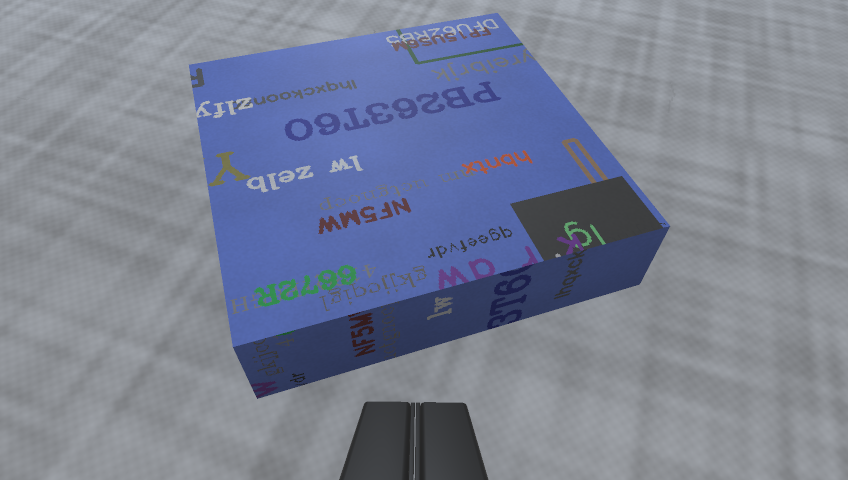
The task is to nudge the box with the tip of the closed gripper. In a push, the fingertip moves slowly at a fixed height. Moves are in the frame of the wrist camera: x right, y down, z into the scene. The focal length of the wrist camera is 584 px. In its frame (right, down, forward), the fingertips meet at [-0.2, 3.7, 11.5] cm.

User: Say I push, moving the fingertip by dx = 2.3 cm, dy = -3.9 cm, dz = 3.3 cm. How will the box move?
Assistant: It slides, and turns counterclockwise by about 20° (seen from above).

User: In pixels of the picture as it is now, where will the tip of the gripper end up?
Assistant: [506, 235]

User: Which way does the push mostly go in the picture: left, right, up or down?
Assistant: up

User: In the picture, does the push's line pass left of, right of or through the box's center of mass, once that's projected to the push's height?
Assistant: Right of it
